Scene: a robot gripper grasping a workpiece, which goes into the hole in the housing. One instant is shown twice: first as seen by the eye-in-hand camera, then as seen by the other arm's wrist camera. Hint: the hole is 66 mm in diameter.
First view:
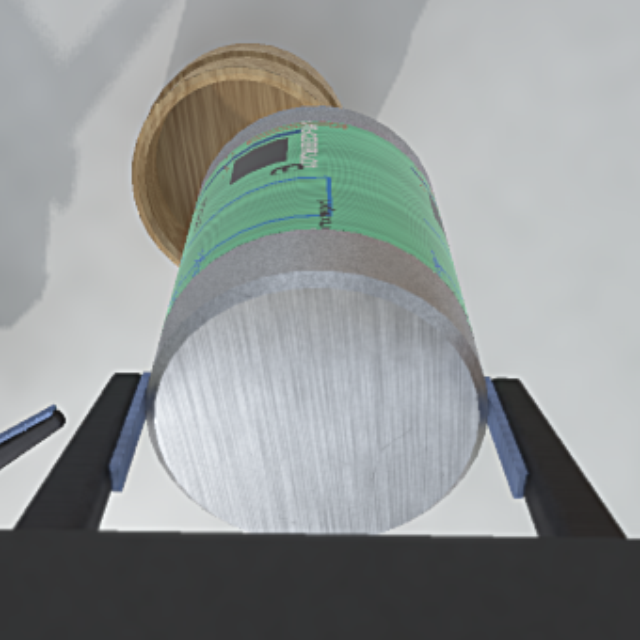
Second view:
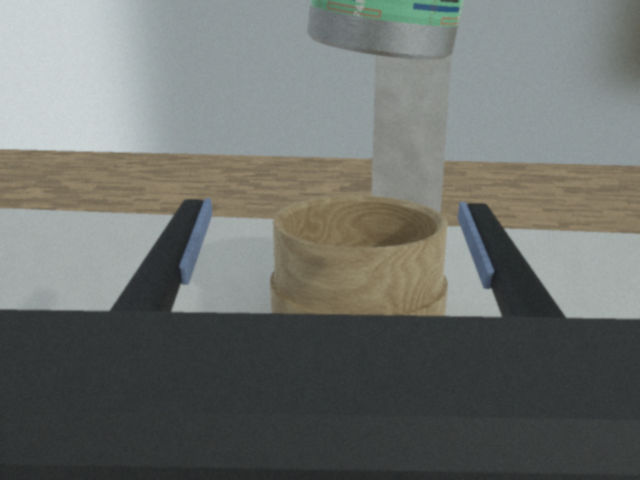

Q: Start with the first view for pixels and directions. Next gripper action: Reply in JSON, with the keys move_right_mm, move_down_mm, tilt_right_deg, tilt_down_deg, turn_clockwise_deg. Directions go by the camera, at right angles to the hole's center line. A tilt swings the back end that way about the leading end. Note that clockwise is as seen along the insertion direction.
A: {"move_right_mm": -24.4, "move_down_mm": 6.4, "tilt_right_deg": 0, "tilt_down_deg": -9, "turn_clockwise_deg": 0}

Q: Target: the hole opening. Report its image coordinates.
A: (241, 185)

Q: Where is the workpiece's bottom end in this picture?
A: (316, 224)

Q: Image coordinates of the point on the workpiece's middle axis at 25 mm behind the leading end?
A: (316, 270)

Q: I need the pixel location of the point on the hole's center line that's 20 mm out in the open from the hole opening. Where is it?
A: (237, 200)

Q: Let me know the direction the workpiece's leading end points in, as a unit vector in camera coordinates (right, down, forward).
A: [0.02, -0.62, 0.78]

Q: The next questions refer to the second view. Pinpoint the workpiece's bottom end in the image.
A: (378, 46)

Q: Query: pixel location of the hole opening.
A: (359, 218)

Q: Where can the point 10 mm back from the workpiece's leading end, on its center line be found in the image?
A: (382, 21)

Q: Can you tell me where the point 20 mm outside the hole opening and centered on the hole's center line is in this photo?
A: (360, 172)

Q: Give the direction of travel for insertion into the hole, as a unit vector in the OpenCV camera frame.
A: [0.00, 0.94, 0.34]

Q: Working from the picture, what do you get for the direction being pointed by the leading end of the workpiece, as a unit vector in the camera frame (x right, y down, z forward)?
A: [-0.12, 0.90, 0.43]

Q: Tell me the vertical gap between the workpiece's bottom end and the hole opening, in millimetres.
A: 69.4 mm

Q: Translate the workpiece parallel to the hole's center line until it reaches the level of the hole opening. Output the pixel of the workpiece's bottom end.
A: (374, 202)

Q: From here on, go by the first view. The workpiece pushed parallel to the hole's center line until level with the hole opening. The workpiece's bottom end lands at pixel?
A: (314, 166)
